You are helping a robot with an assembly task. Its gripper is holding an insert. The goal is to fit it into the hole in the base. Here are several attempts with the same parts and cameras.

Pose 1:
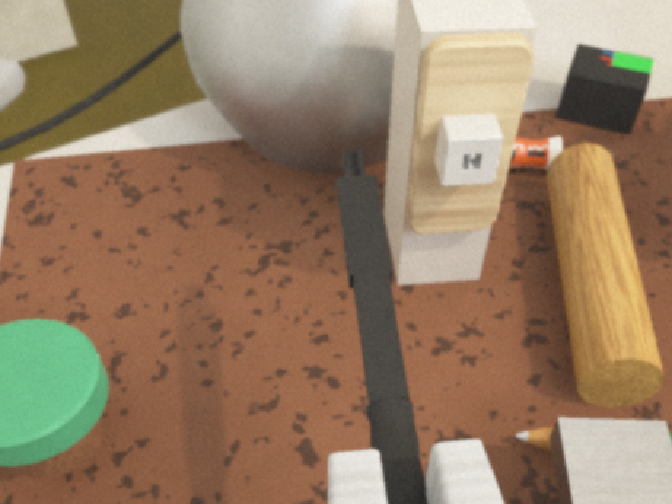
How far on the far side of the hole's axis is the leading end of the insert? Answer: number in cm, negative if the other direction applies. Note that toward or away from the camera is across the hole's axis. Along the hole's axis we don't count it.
-1.9
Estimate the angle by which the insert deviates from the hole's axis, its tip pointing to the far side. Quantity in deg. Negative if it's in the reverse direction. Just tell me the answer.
-6
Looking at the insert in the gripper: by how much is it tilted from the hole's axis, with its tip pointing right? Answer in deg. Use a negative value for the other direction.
2
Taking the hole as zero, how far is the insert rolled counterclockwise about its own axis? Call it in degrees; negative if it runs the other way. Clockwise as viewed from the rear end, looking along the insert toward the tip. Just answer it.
0
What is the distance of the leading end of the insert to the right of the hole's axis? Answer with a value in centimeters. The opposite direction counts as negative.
-2.7
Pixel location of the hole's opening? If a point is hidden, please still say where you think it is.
(471, 162)

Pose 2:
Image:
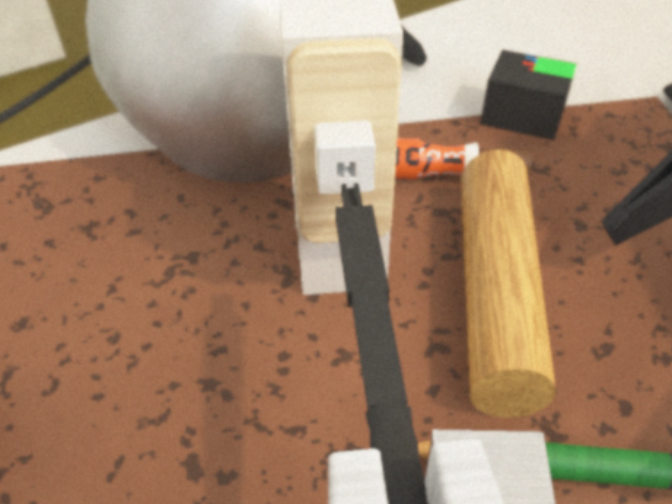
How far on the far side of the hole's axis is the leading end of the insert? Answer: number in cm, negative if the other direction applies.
0.0
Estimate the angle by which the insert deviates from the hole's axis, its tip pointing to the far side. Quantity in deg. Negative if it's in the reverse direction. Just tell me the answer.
0
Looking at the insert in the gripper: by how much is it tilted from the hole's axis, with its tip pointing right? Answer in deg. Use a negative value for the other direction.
0
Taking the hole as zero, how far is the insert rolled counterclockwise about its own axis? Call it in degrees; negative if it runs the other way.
0
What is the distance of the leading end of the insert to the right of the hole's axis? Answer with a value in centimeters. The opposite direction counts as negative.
0.0
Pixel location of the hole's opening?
(346, 170)

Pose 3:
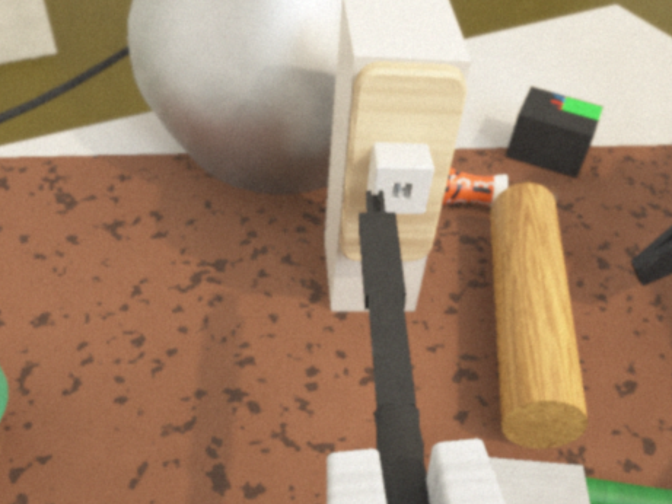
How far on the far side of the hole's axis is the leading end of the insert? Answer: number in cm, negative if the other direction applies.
-0.2
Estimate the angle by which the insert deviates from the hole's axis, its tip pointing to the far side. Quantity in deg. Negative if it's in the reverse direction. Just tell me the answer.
1
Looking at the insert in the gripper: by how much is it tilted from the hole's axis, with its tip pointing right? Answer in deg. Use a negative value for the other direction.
2
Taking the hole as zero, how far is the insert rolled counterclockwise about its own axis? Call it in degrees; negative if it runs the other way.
5
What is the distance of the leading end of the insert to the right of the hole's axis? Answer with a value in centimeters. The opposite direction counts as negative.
-0.7
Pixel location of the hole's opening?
(401, 191)

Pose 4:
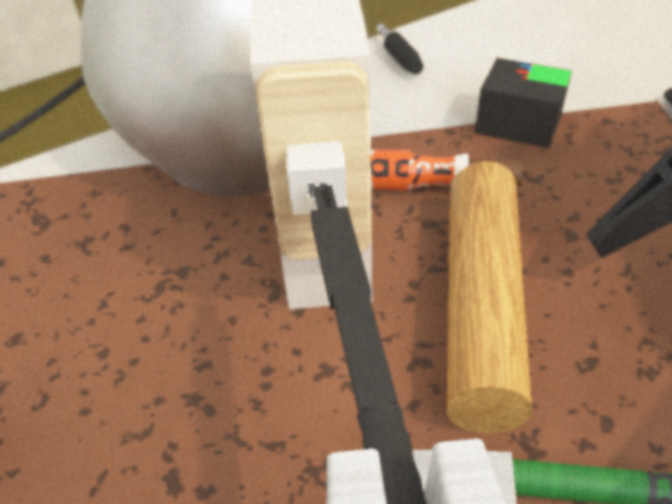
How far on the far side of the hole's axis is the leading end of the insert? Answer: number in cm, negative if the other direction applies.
-0.4
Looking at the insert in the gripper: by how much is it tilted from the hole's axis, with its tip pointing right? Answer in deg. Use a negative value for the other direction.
-6
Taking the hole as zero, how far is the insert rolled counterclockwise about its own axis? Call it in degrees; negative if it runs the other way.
-2
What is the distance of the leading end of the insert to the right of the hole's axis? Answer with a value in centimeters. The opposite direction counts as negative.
0.1
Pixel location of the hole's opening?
(317, 191)

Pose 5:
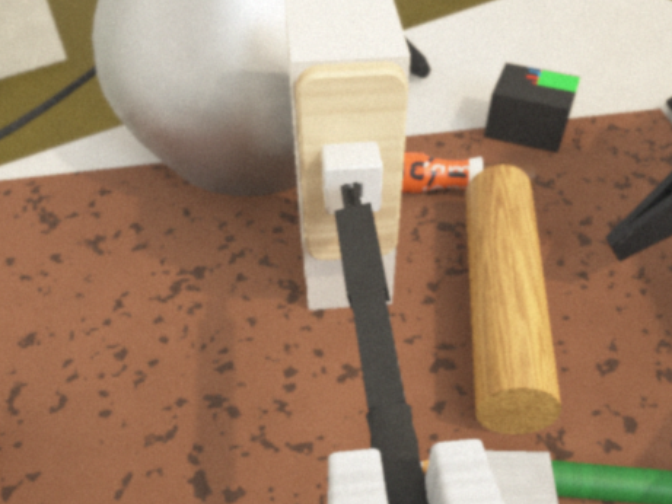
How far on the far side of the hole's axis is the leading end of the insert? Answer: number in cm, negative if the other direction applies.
-0.4
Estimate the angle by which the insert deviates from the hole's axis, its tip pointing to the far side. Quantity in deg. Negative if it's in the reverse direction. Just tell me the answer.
0
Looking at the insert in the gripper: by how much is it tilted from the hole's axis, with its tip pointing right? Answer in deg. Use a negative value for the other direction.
0
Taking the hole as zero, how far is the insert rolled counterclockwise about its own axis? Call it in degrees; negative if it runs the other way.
12
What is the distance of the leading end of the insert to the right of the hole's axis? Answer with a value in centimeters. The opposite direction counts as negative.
-0.1
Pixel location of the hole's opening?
(353, 191)

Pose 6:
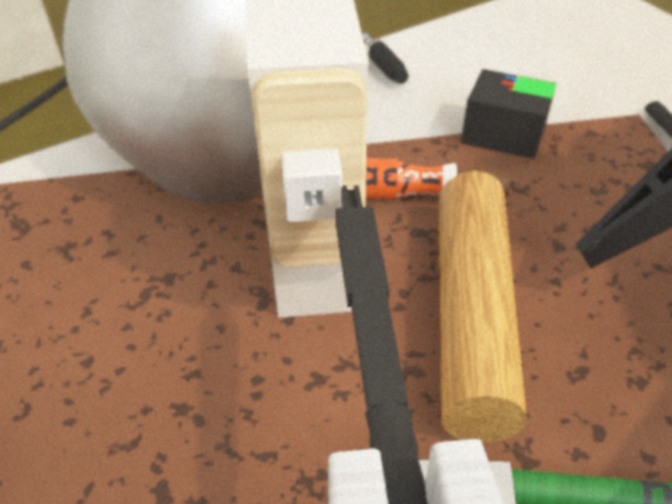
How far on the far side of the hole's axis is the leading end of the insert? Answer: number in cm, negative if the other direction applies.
-0.3
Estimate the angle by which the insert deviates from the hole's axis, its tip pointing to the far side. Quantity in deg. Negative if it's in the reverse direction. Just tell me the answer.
0
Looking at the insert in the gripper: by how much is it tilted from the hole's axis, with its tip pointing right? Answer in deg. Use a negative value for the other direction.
0
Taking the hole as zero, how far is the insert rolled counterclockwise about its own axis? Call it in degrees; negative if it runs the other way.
-3
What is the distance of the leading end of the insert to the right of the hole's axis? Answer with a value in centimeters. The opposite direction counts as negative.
0.9
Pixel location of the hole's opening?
(314, 198)

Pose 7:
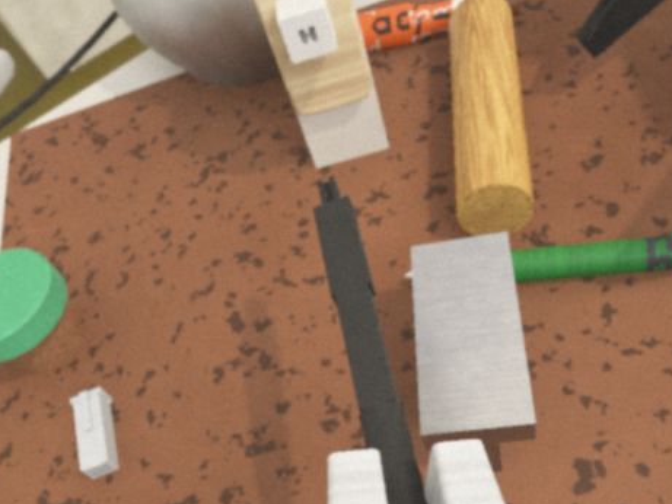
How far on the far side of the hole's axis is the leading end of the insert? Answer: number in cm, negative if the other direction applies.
0.0
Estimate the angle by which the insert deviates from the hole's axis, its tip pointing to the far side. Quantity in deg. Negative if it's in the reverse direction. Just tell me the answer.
2
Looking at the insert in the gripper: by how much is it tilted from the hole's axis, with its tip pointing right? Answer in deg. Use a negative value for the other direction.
-3
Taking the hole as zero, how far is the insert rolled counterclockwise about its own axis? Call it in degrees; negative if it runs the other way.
3
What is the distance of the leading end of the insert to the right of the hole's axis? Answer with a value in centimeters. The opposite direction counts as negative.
-0.1
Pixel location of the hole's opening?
(308, 36)

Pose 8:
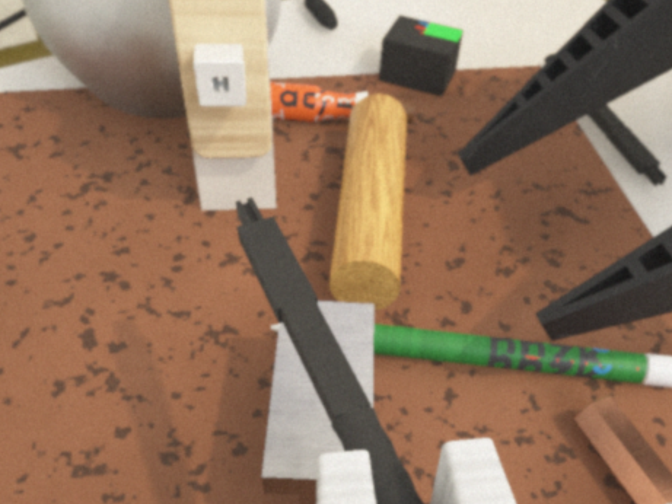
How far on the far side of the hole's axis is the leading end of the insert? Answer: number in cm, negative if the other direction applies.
-0.7
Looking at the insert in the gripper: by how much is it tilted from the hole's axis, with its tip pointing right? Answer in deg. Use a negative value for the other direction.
-17
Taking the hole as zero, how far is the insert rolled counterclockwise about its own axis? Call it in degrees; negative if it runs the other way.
3
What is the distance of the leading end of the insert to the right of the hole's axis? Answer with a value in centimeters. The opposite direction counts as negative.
0.6
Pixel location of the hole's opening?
(220, 84)
